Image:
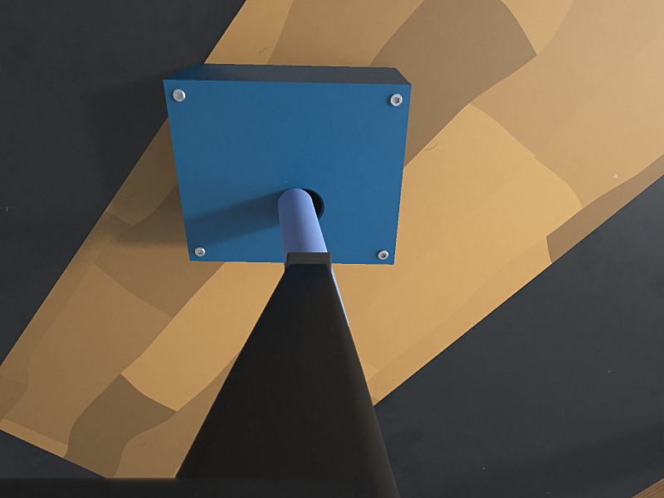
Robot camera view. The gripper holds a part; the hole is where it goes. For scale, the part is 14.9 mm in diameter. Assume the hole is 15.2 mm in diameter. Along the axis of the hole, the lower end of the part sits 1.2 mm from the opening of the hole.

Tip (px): [295, 205]
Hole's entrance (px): [304, 207]
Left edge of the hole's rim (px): [287, 204]
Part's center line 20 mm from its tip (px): [299, 223]
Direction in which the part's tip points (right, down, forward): [-0.14, -0.44, 0.89]
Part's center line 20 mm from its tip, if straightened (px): [291, 225]
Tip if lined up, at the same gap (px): [304, 208]
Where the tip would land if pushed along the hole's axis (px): [295, 203]

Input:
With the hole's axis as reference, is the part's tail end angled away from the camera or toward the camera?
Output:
Toward

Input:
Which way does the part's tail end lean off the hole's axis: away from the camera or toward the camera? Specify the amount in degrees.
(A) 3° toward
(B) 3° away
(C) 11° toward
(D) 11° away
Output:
A

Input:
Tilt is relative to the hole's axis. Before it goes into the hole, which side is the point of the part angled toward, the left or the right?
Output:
It's angled toward the left.

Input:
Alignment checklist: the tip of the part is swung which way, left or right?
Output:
left

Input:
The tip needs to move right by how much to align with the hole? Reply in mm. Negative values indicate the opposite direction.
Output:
+4

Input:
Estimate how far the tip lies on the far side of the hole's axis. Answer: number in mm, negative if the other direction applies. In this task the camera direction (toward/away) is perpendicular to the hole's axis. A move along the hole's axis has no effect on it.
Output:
-1
